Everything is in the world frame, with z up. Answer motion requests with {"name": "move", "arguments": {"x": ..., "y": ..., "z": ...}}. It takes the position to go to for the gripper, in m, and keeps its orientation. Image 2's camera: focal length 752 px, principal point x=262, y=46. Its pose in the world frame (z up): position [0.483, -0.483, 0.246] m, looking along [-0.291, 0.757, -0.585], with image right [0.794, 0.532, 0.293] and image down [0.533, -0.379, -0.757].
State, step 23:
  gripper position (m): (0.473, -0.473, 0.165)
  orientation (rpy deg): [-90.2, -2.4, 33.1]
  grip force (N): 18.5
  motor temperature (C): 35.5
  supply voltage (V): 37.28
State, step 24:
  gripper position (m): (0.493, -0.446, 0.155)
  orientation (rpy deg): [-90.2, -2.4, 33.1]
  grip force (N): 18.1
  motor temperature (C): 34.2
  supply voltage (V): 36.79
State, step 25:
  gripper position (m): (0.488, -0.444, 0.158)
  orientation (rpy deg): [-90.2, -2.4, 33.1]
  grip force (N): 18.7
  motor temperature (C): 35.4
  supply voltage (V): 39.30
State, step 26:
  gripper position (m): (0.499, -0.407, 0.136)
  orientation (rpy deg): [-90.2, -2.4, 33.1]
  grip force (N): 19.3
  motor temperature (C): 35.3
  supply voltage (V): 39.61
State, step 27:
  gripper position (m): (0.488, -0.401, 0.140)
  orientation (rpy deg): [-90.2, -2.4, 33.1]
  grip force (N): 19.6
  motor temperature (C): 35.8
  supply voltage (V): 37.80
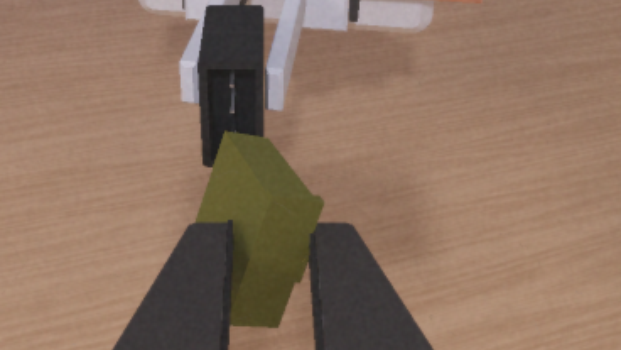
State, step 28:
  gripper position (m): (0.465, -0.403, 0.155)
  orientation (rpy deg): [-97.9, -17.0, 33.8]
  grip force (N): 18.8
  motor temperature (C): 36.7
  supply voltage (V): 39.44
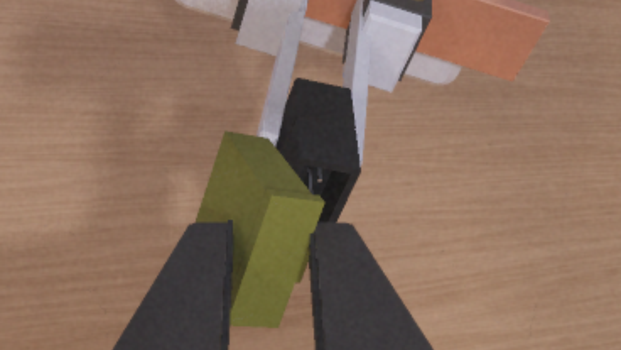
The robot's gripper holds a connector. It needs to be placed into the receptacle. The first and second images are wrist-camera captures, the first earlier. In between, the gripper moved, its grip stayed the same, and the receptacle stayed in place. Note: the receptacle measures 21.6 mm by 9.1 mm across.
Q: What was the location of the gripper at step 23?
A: (0.473, -0.473, 0.165)

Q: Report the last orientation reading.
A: [-97.9, -17.0, 33.8]
